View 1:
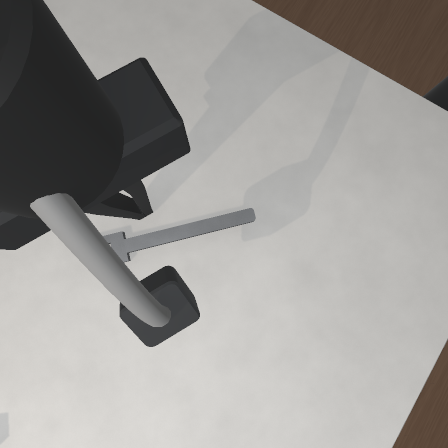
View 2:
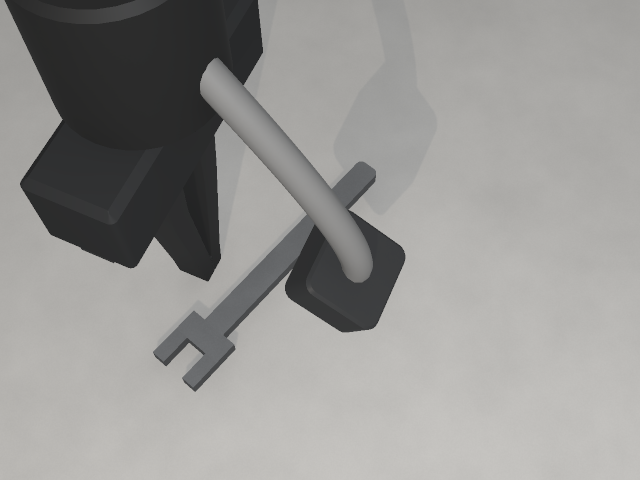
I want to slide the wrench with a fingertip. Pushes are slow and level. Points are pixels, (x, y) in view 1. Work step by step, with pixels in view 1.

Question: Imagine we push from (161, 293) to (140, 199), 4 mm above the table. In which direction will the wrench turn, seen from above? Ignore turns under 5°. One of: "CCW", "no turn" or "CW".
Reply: Center of mass: (168, 235)
Looking along the push, its line passes 20 mm left of the center of mass.
Pushing on the left turns it clockwise.
Answer: CW
